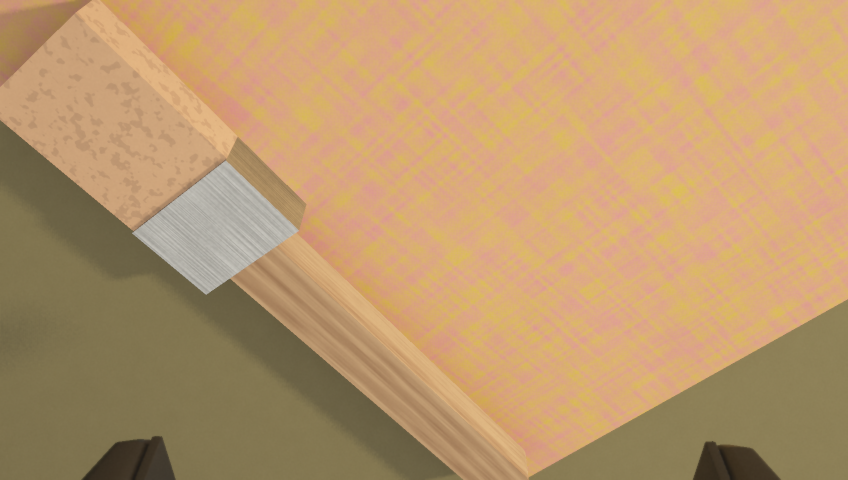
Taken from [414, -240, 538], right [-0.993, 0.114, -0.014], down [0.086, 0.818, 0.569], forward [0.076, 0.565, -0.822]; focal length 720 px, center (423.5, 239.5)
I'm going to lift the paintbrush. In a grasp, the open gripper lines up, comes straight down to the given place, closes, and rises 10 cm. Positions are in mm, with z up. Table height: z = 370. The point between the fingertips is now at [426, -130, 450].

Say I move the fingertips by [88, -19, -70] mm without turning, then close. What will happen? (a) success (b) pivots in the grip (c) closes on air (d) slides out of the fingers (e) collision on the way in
e

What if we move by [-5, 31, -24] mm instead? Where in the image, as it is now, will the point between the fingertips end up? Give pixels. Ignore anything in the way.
[467, 459]

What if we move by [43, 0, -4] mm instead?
[214, 456]

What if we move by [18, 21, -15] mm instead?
[364, 468]
